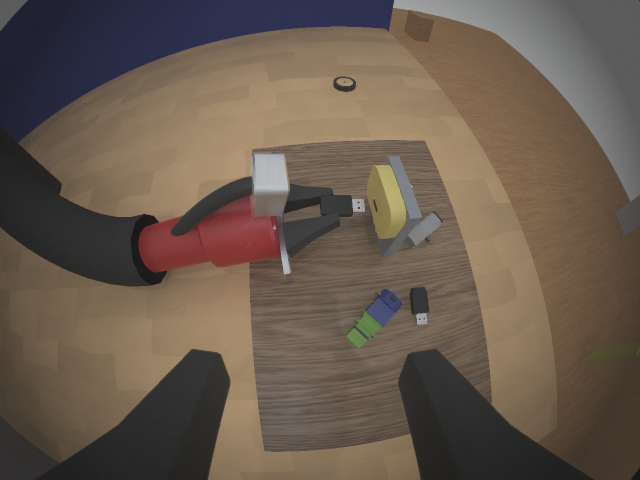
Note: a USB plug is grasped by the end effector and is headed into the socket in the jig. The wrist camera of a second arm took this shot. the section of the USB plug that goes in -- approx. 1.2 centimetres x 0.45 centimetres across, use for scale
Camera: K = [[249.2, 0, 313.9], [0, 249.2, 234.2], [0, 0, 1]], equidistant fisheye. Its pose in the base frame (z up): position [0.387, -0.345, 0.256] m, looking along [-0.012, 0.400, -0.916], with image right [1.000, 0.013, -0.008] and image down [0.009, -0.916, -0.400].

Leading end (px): (363, 206)
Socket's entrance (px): (375, 205)
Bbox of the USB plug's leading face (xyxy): [362, 199, 365, 213]
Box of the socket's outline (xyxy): [373, 198, 377, 212]
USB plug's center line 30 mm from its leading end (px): (331, 206)
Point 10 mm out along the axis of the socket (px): (365, 206)
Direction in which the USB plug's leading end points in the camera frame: [0.99, -0.03, 0.13]
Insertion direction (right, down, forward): [0.99, -0.13, 0.05]

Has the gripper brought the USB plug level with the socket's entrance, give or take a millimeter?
No
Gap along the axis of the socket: 11 mm
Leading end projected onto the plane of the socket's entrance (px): (375, 204)

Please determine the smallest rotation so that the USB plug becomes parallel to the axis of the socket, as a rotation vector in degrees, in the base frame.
[1, -7, 3]

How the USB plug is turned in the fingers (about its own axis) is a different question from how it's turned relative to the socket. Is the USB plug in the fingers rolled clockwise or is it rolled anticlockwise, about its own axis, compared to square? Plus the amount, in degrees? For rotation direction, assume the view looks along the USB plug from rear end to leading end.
Unclear from this view: probably between 38° clockwise and 2° clockwise. A closer look or another angle would help.

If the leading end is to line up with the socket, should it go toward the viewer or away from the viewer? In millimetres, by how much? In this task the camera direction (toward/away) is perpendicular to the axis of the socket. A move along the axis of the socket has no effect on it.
Can't tell exactly from this view: probably between 2 mm toward and 12 mm away. A closer look or another angle would help.

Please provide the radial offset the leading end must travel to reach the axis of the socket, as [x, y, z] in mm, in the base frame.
[0.0, 0.0, -1.5]

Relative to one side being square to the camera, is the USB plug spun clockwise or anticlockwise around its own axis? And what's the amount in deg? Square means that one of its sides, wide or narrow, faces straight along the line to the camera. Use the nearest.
Unclear from this view: somewhere between 13° anticlockwise and 48° anticlockwise. A closer look or another angle would help.

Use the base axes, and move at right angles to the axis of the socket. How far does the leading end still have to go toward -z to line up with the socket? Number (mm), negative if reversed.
2

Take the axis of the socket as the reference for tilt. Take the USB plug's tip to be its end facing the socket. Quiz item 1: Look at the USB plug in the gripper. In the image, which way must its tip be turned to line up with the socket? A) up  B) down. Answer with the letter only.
A

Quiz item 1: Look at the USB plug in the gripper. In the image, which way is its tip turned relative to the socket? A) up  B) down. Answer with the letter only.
B

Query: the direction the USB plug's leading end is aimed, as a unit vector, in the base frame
[0.99, 0.09, -0.12]

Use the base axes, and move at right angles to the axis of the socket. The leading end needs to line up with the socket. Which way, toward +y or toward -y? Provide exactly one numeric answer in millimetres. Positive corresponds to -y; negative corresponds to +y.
0

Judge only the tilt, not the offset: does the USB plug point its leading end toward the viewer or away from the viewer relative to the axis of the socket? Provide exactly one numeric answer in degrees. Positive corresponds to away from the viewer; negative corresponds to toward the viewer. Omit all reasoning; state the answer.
4

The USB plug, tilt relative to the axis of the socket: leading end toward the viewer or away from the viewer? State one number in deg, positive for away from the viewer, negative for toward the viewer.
4

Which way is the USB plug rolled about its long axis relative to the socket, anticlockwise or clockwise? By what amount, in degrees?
Unclear from this view: probably between 44° clockwise and 8° clockwise. I'd look again from closer, or from another side.
